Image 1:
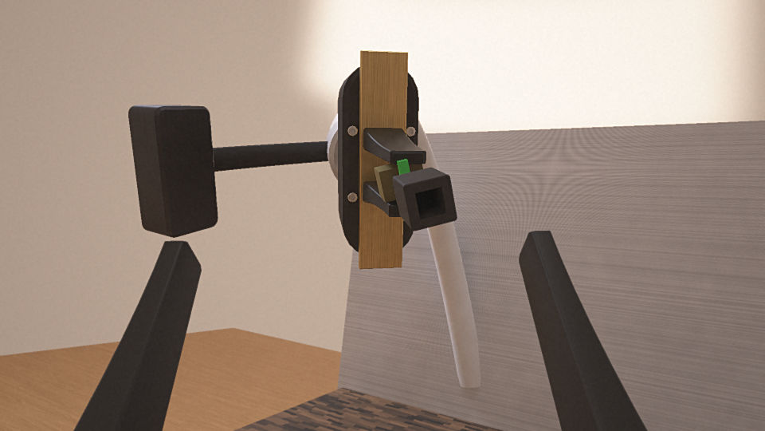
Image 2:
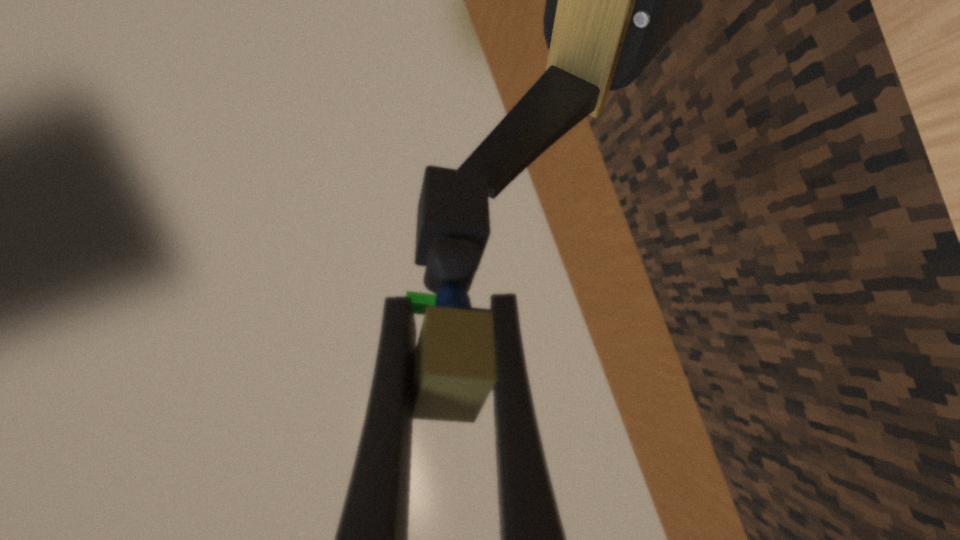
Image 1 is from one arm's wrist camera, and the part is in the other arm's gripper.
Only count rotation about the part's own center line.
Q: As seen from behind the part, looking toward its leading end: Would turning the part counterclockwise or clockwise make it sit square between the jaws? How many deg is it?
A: 13.3 deg counterclockwise

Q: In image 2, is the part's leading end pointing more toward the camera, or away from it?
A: Away

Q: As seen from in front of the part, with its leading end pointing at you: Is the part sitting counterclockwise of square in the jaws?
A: Yes

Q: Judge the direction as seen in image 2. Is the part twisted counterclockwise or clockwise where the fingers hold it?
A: Clockwise
